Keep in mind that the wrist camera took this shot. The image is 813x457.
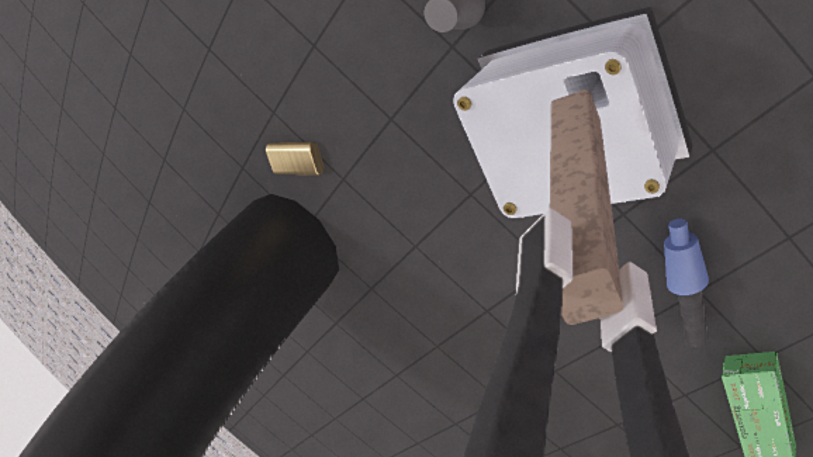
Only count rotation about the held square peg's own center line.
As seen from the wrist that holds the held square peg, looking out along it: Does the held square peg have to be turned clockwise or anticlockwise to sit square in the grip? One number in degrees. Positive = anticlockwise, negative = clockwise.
31
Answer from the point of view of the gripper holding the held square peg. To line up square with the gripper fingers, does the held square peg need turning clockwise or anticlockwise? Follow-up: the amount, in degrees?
anticlockwise, 31°
